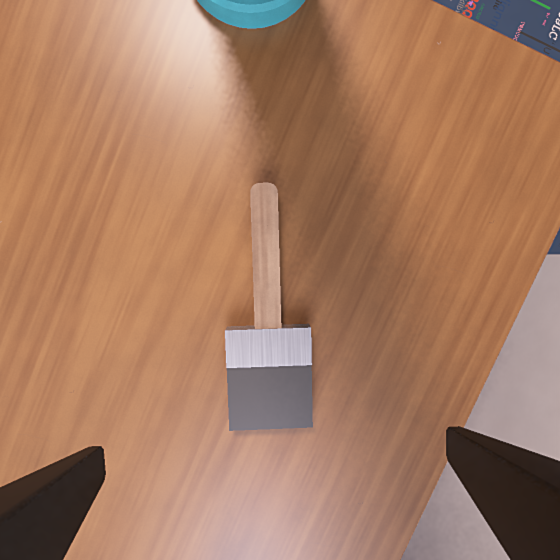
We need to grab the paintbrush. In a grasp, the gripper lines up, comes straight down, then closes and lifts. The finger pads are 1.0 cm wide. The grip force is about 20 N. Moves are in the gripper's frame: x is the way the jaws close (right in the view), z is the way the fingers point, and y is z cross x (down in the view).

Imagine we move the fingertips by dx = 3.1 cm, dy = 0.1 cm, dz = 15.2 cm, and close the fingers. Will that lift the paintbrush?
No.
